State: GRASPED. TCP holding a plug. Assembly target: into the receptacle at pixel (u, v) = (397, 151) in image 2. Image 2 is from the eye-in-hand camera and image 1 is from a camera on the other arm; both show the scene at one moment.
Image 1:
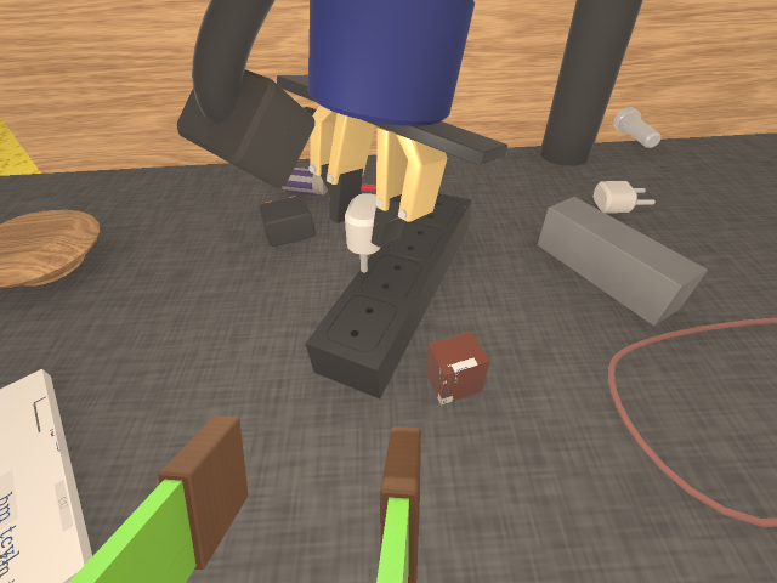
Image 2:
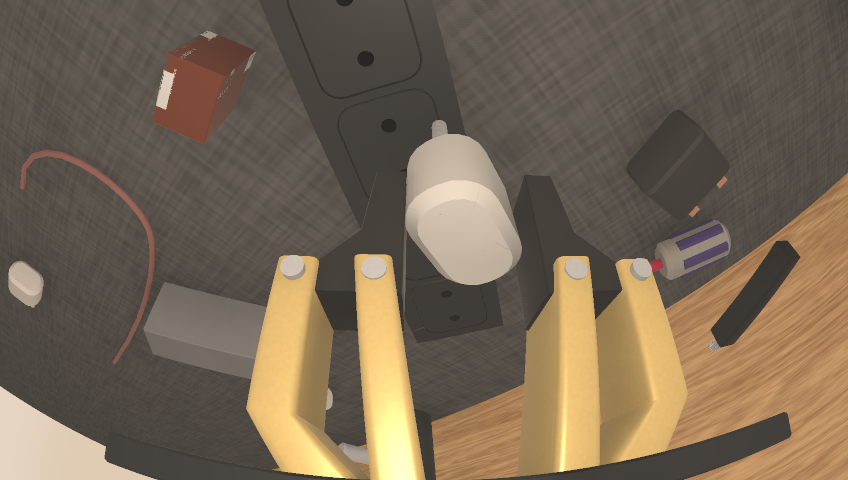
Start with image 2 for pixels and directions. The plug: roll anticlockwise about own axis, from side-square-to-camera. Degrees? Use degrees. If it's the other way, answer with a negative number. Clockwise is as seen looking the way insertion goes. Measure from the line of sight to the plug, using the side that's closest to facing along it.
20.2

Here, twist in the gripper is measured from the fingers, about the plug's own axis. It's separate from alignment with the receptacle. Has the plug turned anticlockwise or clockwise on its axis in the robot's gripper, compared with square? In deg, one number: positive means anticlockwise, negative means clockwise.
31.3

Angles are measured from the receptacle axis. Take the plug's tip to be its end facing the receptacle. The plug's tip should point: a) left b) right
a

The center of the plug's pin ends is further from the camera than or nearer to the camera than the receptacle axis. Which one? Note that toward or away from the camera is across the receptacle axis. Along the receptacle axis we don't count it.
nearer

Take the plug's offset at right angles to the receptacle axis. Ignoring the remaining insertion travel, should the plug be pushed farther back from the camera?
Yes.

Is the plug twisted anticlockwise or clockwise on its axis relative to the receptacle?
anticlockwise
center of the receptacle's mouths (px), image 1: x=391, y=276
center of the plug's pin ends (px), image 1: x=367, y=260
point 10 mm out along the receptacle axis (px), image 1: x=391, y=265
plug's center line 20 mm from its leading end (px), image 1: x=366, y=236
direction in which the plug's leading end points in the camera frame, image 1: [-0.01, 0.69, 0.73]
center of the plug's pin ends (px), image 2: x=454, y=150
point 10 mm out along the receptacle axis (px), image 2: x=397, y=167
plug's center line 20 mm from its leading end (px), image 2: x=459, y=187
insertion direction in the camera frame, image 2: [-0.06, -0.67, 0.74]
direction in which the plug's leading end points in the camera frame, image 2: [-0.01, -0.67, 0.74]
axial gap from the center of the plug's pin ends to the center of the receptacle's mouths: 7 mm
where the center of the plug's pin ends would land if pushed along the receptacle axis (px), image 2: x=451, y=139
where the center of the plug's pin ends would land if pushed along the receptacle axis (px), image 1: x=368, y=269
